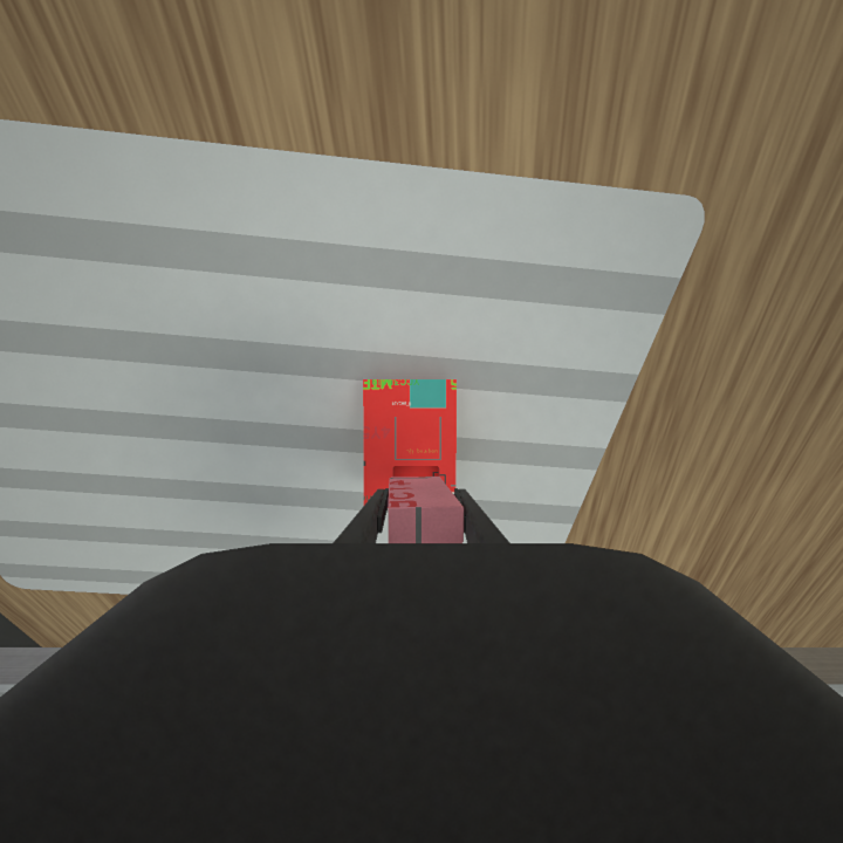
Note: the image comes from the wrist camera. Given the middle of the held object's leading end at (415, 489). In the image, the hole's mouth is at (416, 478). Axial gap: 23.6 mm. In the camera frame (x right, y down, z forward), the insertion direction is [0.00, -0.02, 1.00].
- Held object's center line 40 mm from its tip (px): (425, 522)
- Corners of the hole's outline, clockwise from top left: (392, 465), (439, 465), (439, 491), (392, 491)
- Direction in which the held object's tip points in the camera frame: [-0.09, -0.02, 1.00]
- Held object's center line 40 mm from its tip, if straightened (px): (412, 522)
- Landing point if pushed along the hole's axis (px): (416, 478)
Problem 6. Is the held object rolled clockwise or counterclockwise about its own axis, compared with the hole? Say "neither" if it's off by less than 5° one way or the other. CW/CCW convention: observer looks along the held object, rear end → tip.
neither
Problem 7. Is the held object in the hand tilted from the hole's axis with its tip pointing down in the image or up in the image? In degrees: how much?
0°
